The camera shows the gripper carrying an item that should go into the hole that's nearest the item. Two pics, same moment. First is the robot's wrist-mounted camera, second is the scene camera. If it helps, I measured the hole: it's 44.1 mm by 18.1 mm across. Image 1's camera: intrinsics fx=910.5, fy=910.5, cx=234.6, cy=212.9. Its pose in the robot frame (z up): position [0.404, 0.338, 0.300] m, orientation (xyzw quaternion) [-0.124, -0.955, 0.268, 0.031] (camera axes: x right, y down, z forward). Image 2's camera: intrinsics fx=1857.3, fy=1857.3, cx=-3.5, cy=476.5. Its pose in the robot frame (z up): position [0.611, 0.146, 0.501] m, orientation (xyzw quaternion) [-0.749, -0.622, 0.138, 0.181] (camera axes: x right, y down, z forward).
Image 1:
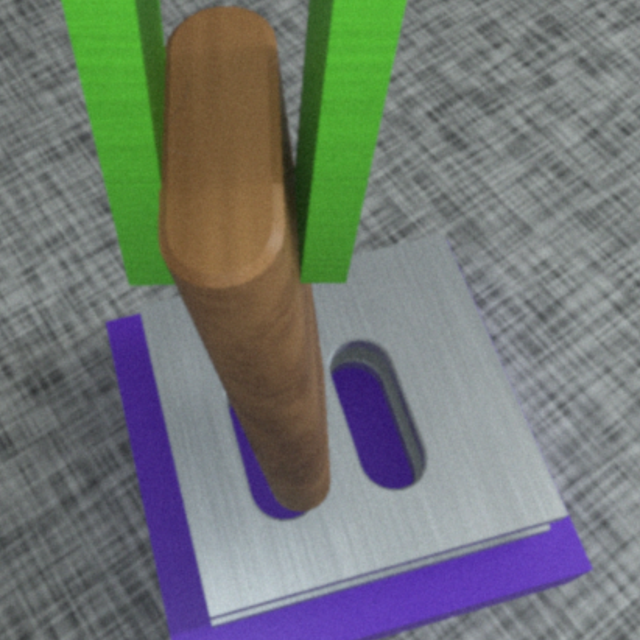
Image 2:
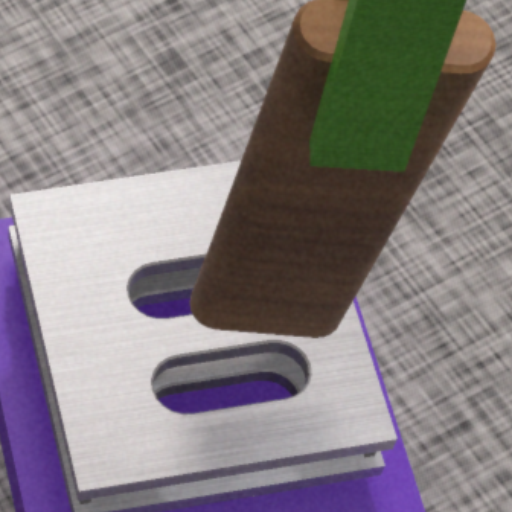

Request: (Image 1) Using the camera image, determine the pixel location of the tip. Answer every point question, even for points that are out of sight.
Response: (298, 428)

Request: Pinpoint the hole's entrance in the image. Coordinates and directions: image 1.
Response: (270, 438)

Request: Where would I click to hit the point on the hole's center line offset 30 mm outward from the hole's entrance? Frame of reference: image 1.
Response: (273, 401)

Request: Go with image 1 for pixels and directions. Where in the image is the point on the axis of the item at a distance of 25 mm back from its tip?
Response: (290, 398)

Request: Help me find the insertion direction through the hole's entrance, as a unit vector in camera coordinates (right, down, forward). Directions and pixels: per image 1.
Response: [0.01, 0.52, 0.85]

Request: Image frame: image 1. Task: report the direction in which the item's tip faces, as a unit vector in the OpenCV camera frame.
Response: [0.13, 0.47, 0.87]

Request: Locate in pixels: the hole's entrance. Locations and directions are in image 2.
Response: (231, 376)

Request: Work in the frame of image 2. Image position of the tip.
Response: (265, 310)

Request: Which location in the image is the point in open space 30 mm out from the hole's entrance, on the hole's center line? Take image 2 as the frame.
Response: (246, 320)

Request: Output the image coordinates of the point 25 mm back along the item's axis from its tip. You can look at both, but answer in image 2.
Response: (284, 270)

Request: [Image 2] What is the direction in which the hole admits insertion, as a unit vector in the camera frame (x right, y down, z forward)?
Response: [-0.02, 0.44, 0.90]

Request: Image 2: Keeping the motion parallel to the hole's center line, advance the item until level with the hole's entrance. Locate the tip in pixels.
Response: (251, 358)

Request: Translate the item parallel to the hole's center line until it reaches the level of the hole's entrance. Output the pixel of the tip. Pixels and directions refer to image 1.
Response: (293, 458)

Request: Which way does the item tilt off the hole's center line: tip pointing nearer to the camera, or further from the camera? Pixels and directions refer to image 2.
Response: further

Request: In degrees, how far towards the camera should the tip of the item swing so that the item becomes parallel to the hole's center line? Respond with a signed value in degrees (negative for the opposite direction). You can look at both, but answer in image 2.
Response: 6

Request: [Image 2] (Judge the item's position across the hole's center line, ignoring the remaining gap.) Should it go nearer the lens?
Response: Yes

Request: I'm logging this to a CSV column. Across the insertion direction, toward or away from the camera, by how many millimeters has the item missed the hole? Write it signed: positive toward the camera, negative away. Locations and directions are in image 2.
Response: -7.3

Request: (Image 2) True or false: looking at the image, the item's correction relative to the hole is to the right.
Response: False

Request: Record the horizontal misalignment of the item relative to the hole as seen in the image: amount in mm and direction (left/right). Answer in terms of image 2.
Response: 4.0 mm right

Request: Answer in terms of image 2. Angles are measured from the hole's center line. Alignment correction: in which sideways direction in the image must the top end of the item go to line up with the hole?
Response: Left

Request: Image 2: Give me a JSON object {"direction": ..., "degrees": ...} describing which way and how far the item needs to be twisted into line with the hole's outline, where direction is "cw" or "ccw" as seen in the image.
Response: {"direction": "ccw", "degrees": 14}

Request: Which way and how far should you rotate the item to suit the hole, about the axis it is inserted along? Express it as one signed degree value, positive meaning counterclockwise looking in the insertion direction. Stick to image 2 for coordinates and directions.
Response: +14°

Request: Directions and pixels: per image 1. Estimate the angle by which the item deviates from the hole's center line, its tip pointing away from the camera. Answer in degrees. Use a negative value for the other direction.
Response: 4

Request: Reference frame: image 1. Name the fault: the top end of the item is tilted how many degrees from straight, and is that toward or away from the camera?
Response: 4 degrees toward the camera
